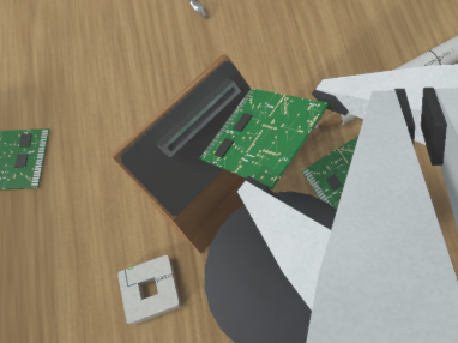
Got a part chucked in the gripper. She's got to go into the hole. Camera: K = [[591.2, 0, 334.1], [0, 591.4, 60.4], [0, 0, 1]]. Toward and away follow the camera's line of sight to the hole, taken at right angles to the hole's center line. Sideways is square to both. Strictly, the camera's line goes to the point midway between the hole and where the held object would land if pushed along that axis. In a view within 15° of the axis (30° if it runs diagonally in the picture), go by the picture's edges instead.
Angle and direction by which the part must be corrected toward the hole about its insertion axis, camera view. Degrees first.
8.7° clockwise
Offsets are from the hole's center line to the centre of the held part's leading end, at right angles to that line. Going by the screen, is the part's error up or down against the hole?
The error is up on the screen.
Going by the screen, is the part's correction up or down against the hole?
The correction is down on the screen.
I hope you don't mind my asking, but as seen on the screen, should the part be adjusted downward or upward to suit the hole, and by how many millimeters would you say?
Downward, 3.3 mm
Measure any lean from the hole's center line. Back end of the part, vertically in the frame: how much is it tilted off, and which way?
5.3°, up
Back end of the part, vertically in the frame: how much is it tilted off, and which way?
5.3°, up
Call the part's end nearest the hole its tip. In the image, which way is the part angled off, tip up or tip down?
Tip down
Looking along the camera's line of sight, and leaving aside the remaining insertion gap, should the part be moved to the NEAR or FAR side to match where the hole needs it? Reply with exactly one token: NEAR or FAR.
NEAR
